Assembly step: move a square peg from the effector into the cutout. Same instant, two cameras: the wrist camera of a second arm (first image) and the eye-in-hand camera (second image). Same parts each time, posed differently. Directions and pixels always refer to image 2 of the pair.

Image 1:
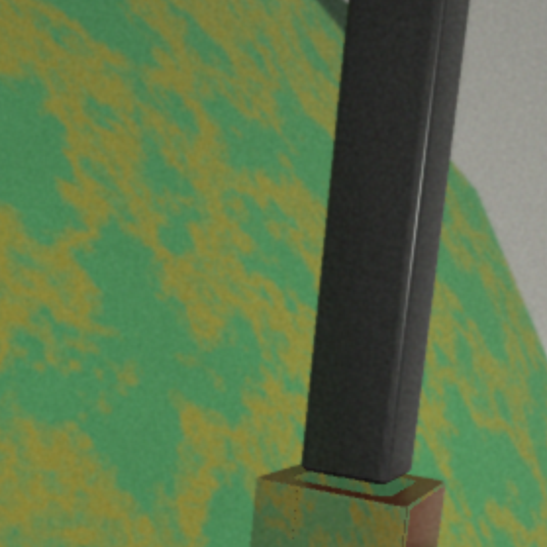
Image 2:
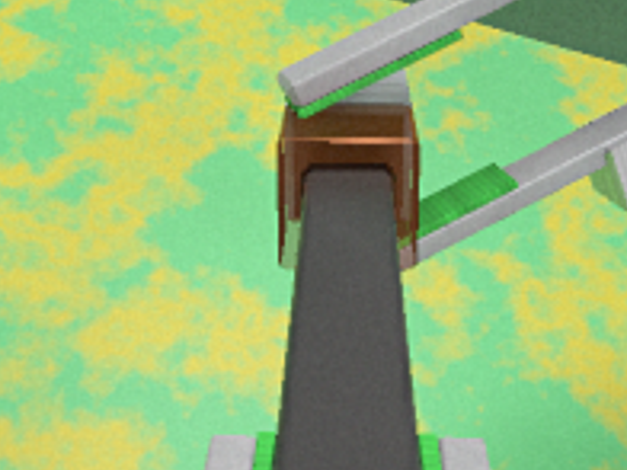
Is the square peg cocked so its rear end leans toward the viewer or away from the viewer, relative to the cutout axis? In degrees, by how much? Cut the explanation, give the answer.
0 degrees
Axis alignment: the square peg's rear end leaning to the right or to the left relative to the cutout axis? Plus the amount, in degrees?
0 degrees
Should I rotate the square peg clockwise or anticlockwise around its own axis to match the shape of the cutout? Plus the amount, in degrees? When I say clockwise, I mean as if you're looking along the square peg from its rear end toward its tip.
0 degrees
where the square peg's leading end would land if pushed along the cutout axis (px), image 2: [348, 207]
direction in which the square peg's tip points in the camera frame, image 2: [0.02, -0.38, 0.93]

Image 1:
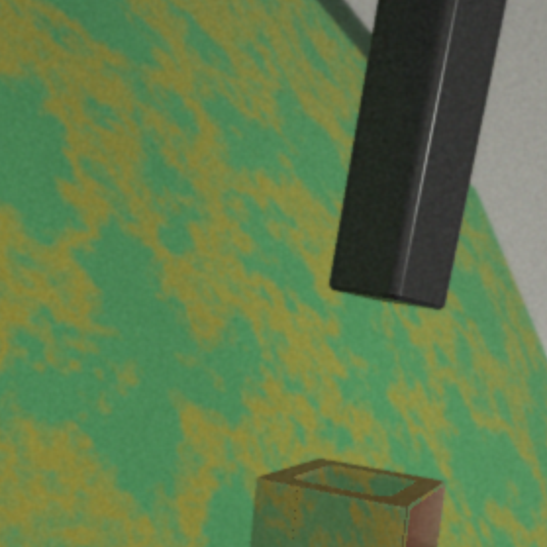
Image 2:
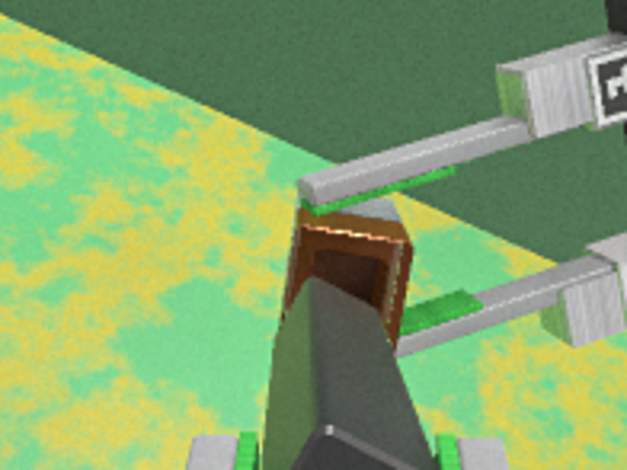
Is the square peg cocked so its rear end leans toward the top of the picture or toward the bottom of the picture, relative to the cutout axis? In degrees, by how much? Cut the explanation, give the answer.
4 degrees up
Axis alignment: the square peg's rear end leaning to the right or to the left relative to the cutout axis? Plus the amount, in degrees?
1 degree right
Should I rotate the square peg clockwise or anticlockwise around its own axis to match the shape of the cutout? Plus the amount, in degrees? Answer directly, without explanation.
19 degrees anticlockwise
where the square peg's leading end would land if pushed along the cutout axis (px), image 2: [324, 288]
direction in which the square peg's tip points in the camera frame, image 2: [-0.03, -0.11, 0.99]

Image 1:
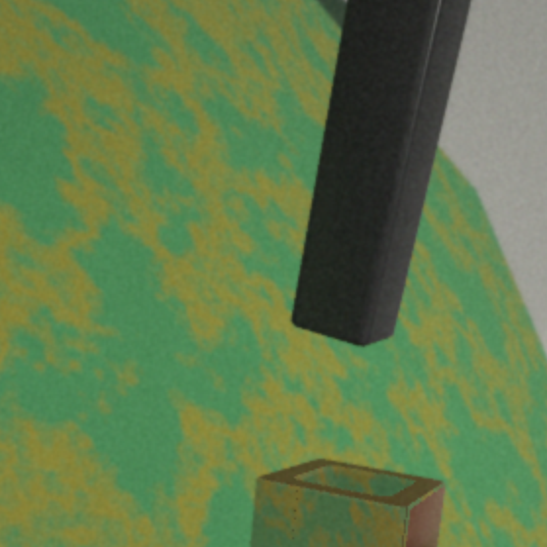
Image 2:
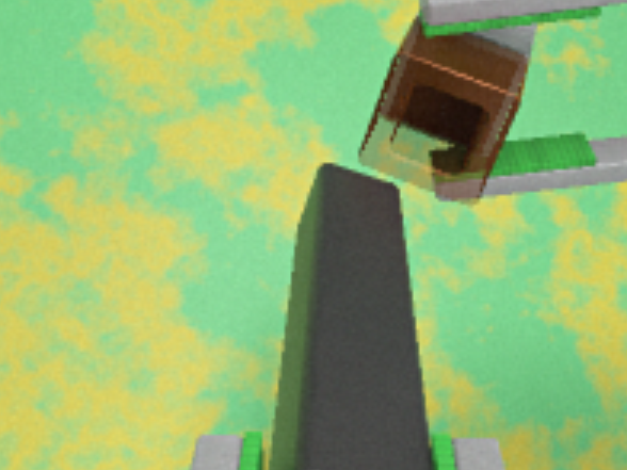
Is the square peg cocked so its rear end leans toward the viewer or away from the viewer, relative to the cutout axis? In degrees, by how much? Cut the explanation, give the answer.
10 degrees toward
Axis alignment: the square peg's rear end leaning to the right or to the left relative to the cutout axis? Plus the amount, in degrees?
9 degrees right
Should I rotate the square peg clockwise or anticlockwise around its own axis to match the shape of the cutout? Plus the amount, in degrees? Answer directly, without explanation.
1 degree anticlockwise
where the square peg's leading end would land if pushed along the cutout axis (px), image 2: [374, 154]
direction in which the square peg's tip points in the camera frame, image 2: [0.02, -0.38, 0.93]

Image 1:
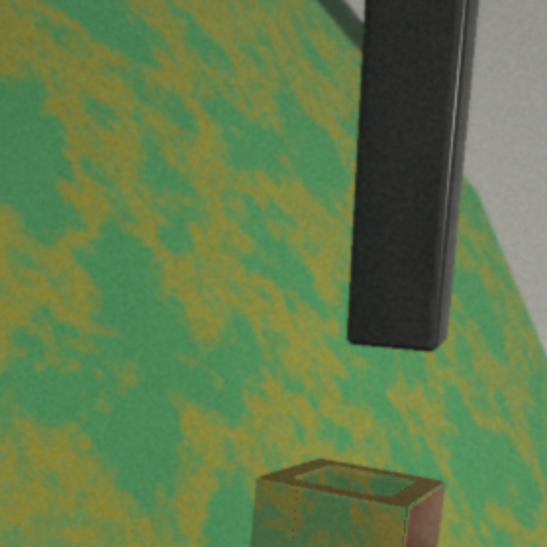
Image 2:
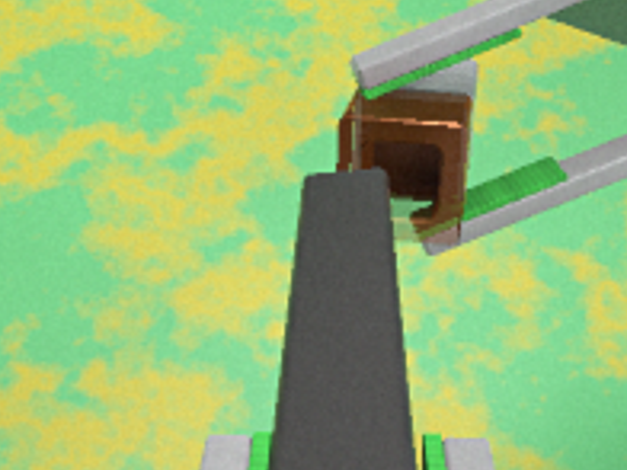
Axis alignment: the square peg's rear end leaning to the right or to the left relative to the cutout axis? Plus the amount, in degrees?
8 degrees right
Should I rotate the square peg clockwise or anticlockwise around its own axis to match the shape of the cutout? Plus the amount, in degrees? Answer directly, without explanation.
7 degrees clockwise
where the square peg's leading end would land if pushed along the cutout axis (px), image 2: [365, 168]
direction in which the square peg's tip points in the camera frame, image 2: [0.02, -0.38, 0.93]

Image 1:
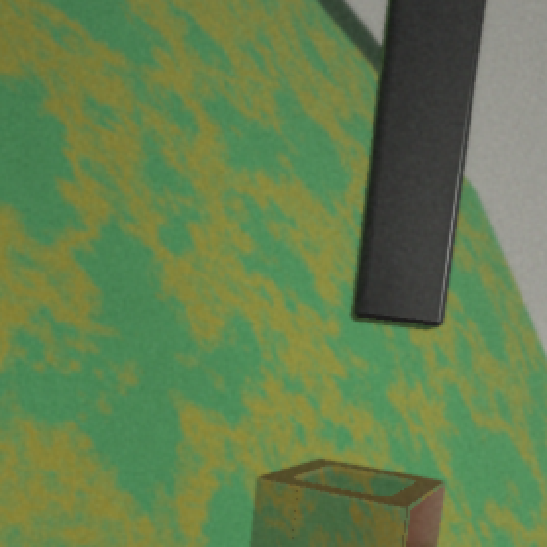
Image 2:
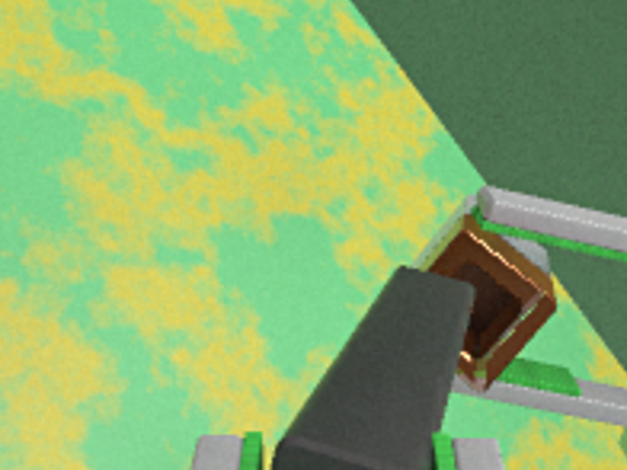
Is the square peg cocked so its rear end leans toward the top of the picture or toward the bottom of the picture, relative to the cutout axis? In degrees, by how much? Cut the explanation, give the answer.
1 degree up
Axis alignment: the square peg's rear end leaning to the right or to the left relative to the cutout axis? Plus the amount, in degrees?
2 degrees left
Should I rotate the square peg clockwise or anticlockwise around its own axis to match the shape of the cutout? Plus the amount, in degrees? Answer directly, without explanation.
24 degrees clockwise
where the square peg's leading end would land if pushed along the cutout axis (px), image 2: [435, 282]
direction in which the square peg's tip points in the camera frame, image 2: [0.19, -0.15, 0.97]
